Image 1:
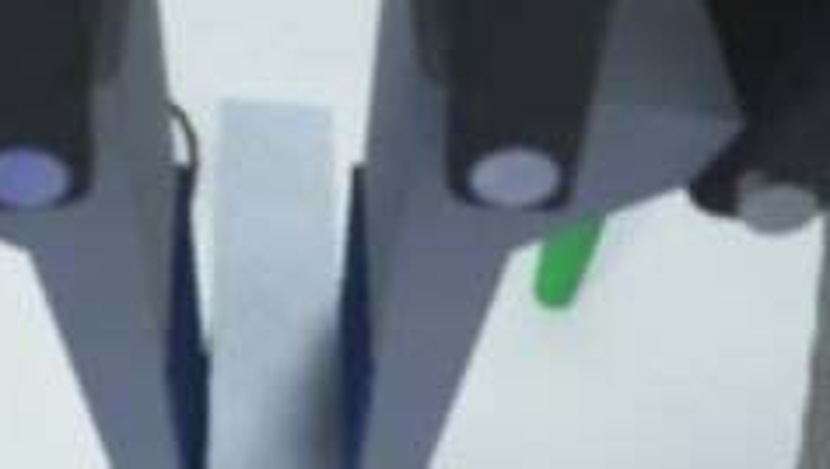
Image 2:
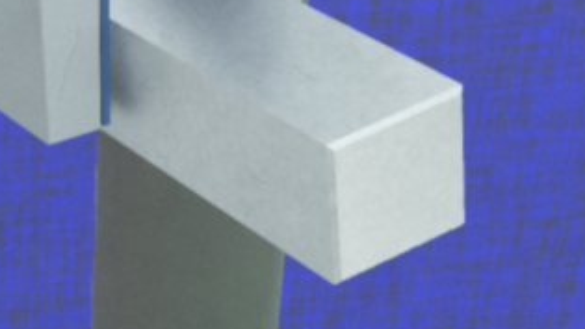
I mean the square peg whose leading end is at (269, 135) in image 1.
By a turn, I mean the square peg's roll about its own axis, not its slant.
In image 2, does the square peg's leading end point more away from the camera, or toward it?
toward
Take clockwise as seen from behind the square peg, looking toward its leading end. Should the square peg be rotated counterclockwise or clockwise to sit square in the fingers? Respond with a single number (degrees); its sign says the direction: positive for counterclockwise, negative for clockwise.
6
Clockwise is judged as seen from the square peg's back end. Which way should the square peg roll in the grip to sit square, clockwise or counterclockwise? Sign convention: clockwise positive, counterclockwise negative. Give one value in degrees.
-6
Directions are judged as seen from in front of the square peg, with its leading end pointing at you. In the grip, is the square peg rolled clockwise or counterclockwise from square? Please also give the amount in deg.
6° counterclockwise
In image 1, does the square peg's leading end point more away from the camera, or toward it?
away
